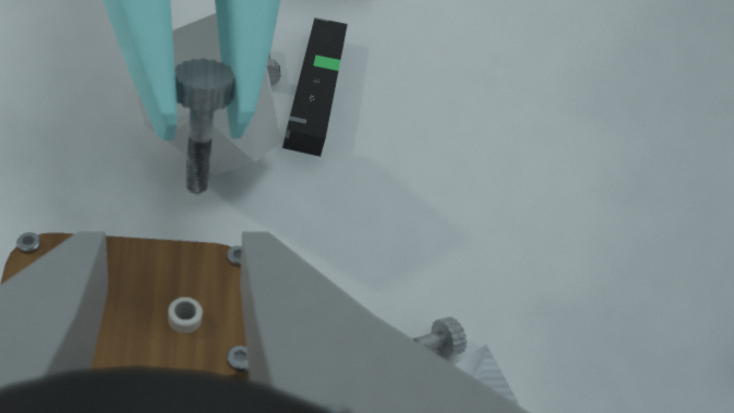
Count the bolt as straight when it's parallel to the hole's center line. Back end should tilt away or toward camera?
toward
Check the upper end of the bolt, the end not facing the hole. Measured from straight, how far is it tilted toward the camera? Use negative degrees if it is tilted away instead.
-9°
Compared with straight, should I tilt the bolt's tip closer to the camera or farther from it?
Farther from the camera.
